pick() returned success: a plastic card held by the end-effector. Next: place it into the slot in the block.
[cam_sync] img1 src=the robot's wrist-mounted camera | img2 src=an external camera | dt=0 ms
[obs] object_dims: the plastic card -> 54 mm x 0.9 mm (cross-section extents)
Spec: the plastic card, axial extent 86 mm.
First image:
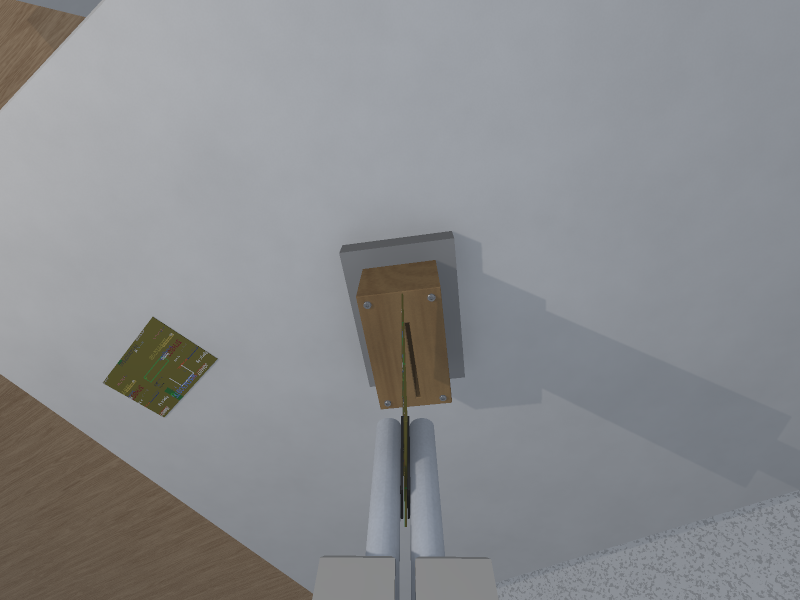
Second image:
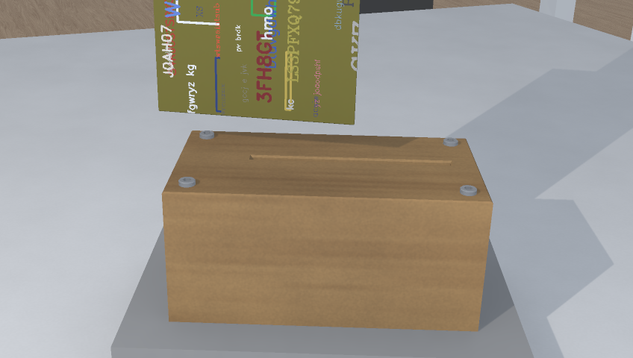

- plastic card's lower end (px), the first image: (402, 338)
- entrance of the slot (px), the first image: (413, 362)
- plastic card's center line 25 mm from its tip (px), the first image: (403, 367)
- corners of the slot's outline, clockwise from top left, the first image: (404, 323), (409, 322), (420, 397), (416, 397)
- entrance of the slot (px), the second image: (351, 160)
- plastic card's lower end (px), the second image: (255, 117)
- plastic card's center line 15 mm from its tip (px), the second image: (255, 63)
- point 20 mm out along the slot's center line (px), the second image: (354, 91)
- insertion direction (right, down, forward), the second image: [-0.02, 0.92, 0.39]
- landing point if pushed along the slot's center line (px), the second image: (255, 160)
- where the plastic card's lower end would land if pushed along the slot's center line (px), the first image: (402, 325)

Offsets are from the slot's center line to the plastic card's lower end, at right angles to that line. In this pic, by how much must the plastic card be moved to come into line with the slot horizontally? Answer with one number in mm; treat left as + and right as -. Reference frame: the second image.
-26.6 mm

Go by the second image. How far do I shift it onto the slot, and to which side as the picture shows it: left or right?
26.6 mm to the right

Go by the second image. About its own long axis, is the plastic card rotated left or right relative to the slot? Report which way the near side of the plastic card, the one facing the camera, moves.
left

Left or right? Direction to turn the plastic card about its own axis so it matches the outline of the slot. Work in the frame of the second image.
right

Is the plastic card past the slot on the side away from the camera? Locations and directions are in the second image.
No

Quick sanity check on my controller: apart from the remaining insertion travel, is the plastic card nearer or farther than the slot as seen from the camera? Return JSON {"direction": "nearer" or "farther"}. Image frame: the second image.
{"direction": "nearer"}

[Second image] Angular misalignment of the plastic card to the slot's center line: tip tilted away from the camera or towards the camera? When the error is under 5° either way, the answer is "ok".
ok

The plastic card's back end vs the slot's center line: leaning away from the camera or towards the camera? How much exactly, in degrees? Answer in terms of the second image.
1° away
